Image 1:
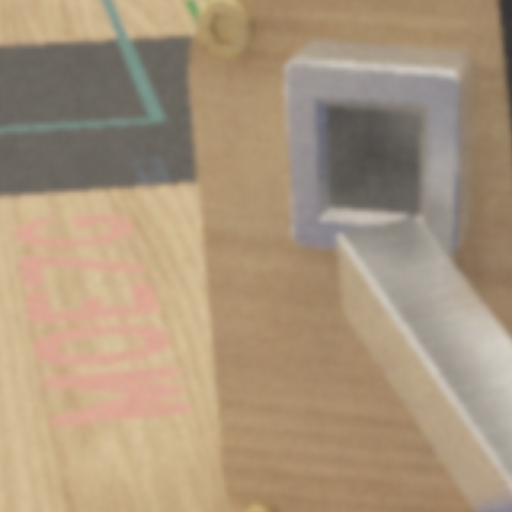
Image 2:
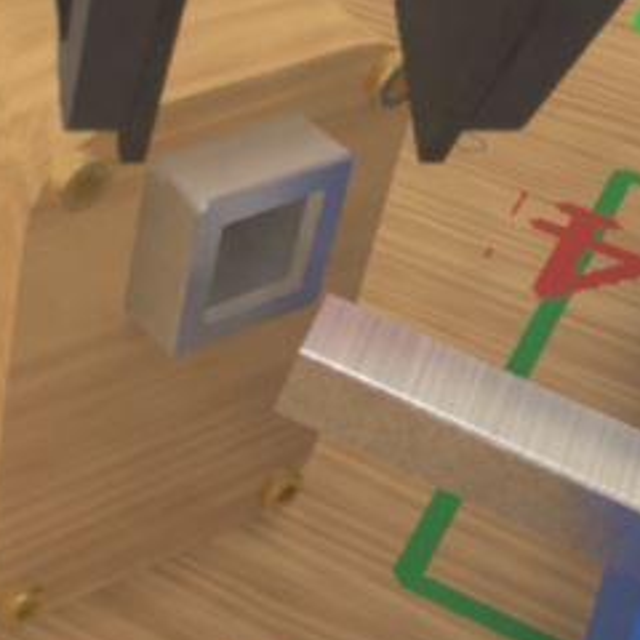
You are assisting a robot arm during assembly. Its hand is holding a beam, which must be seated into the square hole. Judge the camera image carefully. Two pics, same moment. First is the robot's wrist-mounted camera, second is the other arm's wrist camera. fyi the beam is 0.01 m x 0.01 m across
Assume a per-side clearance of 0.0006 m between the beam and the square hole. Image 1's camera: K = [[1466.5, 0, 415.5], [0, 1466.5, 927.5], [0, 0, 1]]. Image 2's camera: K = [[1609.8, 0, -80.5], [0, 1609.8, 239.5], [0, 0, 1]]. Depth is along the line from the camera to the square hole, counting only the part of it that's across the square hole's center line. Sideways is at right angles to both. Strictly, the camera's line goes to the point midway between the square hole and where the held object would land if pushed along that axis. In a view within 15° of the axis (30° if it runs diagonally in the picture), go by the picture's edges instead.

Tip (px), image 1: (380, 265)
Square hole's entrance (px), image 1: (372, 164)
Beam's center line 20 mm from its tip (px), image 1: (442, 353)
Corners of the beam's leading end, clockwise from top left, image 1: (336, 233), (418, 214), (421, 296), (343, 315)
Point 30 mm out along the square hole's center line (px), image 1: (303, 258)
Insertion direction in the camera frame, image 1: [0.21, -0.68, 0.70]
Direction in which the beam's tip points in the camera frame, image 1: [-0.36, -0.74, 0.57]
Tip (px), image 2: (300, 351)
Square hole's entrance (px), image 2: (263, 258)
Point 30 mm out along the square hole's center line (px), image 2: (476, 447)
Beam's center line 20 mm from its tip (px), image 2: (486, 435)
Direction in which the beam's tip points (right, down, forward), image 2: [-0.88, -0.41, 0.25]
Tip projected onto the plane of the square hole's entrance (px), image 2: (264, 318)
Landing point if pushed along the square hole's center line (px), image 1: (391, 248)

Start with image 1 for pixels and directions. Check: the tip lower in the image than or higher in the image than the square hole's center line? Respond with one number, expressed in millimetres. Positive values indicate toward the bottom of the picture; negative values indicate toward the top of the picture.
9.1

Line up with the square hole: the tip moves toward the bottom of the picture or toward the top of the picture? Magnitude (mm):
Up, 9.1 mm

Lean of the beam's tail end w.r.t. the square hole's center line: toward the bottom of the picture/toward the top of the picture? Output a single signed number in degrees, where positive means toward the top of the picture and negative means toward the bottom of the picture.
-7

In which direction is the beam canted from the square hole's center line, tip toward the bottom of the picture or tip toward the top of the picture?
Up

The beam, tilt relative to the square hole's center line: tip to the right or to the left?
Left

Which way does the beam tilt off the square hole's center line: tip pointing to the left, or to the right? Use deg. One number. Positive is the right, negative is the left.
-33

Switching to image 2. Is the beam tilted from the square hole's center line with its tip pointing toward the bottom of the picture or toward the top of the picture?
Down
